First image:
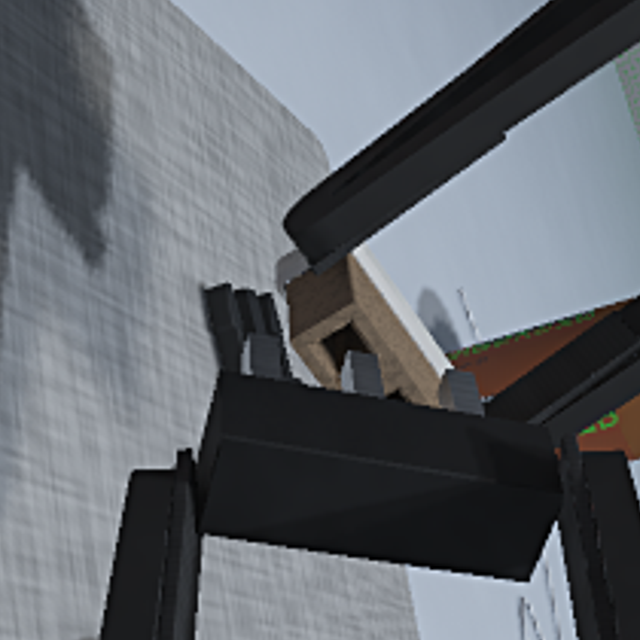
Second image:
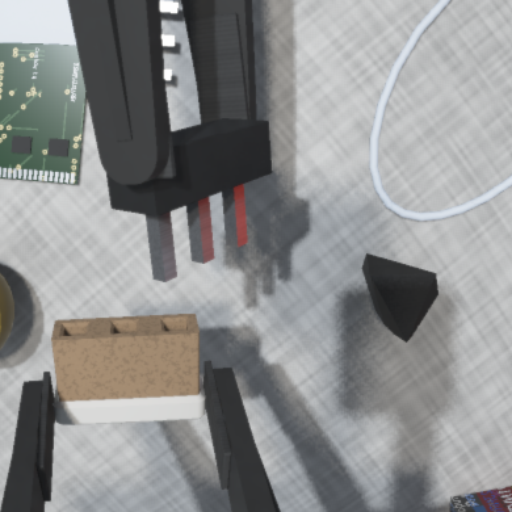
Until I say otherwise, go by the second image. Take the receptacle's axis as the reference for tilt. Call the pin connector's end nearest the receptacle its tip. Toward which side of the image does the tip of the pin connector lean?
Right

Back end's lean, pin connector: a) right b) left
b

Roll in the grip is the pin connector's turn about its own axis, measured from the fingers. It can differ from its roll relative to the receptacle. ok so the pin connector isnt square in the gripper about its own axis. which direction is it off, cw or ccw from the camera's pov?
cw

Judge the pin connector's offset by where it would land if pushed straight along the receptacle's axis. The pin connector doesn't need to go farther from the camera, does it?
Yes, it does.

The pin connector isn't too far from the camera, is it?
No, it isn't.

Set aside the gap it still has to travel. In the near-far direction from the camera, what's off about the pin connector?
It's too near the camera.

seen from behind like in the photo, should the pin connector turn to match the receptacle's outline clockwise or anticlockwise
clockwise

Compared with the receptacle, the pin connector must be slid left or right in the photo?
Left

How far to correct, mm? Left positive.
18 mm

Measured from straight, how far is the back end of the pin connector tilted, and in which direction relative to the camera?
1.7°, away from the camera

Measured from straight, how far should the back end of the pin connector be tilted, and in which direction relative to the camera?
1.7°, toward the camera
